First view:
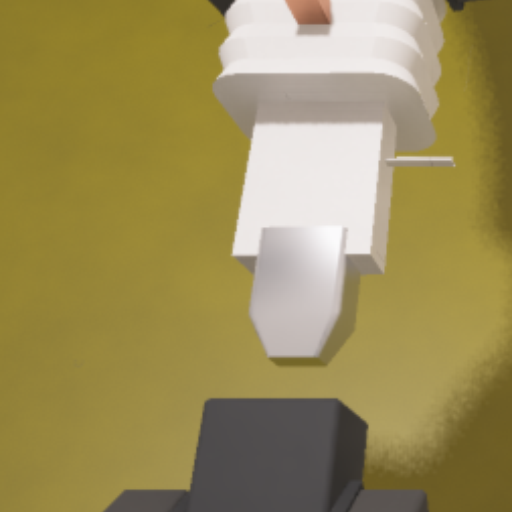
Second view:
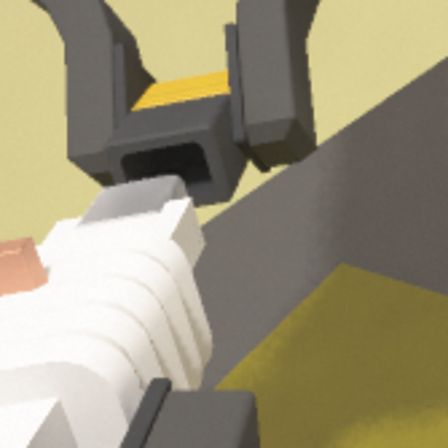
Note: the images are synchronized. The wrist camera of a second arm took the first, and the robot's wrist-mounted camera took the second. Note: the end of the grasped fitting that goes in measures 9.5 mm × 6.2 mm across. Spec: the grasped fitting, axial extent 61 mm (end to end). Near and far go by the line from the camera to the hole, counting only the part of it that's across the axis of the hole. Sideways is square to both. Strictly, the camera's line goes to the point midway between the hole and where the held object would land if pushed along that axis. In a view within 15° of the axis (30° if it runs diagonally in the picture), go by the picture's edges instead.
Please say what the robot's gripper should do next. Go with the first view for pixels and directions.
It's lined up and straight, so push it straight in.
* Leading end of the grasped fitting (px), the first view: x=297, y=361
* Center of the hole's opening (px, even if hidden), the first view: x=290, y=410
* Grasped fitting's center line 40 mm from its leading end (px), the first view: x=339, y=41
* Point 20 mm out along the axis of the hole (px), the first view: x=314, y=232
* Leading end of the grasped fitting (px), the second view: x=156, y=191
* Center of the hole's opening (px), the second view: x=167, y=174
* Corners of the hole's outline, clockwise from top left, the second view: x=117, y=155, x=200, y=140, x=216, y=192, x=134, y=207
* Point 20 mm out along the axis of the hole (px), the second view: x=121, y=247
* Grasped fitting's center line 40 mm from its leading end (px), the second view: x=43, y=381
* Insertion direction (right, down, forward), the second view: [0.00, -0.40, 0.92]
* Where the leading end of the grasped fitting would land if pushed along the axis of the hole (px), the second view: x=167, y=174
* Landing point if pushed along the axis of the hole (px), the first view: x=291, y=410
